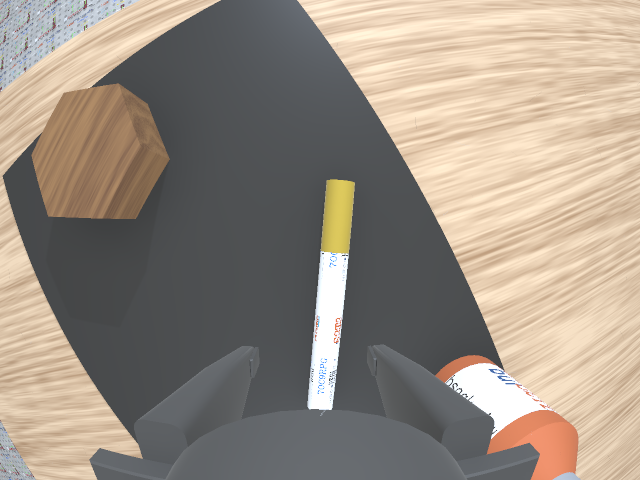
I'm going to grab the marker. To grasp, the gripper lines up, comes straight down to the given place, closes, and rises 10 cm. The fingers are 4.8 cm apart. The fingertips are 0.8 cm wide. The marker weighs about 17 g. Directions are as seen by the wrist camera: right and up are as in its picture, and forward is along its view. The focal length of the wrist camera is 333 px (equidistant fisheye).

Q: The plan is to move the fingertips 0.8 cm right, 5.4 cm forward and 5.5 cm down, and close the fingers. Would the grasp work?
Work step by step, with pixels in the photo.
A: Open fingertips: (289, 405) and (364, 403)
Their height above the table: 0.7 cm
Way in: clear.
The fingers overlap it by 0.9 cm from their tips.
Width at the pads: 1.5 cm
Once gripped, the pads press on it head-on.
Weight: about 17 g
Center of mass: (330, 302), 6.9 cm horizontally from the middle of where it's gripped
The pads can hold that.
Answer: Yes

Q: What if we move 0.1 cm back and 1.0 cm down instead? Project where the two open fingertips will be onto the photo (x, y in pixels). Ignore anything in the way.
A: (260, 375) and (366, 374)

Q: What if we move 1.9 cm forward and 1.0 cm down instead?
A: (266, 361) and (361, 360)
